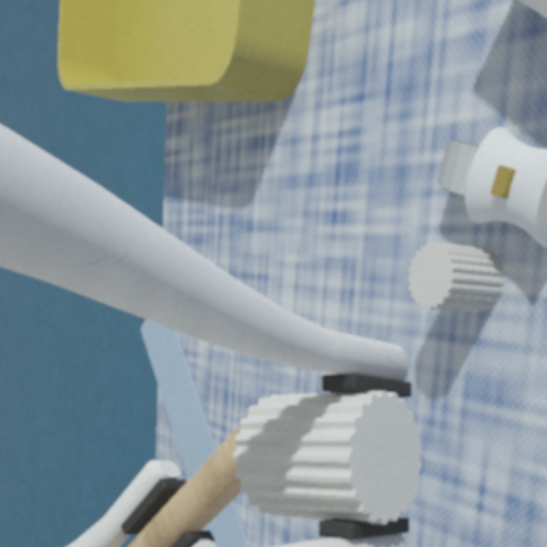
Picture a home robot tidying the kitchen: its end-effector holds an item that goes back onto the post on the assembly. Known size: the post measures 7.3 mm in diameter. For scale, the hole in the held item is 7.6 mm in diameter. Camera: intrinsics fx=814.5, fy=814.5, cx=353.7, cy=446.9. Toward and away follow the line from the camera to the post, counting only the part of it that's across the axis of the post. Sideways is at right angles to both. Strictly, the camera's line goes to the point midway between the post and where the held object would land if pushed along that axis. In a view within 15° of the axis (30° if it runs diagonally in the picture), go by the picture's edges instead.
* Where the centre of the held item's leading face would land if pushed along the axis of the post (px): (258, 472)
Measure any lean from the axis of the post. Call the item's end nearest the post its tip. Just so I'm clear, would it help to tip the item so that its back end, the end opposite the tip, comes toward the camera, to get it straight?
No
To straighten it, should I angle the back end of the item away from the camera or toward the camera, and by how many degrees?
Away from the camera, 9 degrees
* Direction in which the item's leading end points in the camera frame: [-0.81, -0.01, 0.59]
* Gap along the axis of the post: 4.9 mm
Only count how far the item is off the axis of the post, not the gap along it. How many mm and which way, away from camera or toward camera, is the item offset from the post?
2.5 mm toward the camera.
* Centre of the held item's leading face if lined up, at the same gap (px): (267, 431)
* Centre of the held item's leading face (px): (275, 455)
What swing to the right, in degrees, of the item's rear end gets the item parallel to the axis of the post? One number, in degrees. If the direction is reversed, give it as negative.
-32
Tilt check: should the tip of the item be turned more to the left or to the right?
right
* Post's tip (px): (250, 448)
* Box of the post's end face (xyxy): [229, 428, 271, 469]
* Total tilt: 33°
